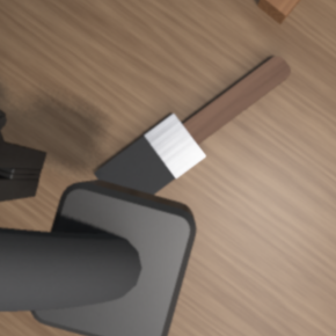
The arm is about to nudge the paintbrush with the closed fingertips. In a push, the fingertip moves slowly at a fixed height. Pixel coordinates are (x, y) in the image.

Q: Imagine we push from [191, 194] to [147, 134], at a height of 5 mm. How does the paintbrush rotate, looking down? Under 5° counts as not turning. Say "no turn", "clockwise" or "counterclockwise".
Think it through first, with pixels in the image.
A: In the image, it goes mostly up.
The center of mass is at [185, 138].
The push's line passes left of the center of mass.
Pushing up, left of the center of mass, turns it clockwise.
Answer: clockwise
